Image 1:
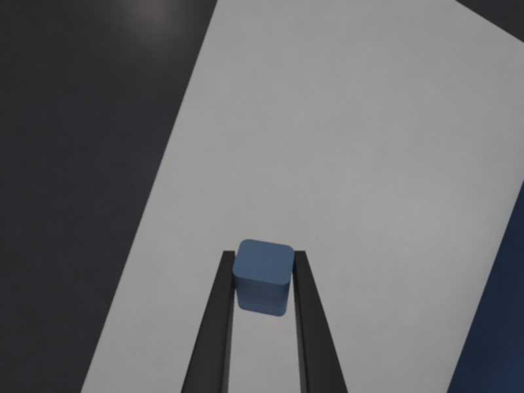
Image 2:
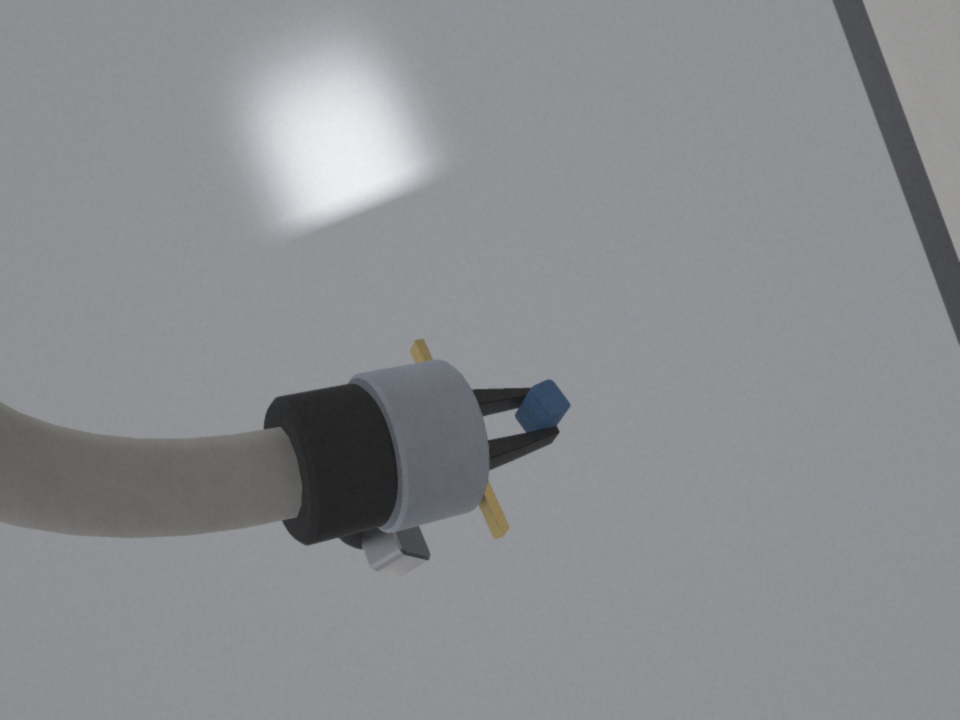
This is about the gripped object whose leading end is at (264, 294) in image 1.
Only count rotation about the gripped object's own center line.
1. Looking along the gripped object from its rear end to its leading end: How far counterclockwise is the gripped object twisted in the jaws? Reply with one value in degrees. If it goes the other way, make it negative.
-11
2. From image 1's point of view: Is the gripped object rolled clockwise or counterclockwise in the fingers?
clockwise
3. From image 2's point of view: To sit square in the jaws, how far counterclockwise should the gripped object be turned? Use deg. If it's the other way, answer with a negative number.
-11
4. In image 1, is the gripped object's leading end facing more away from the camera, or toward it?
away
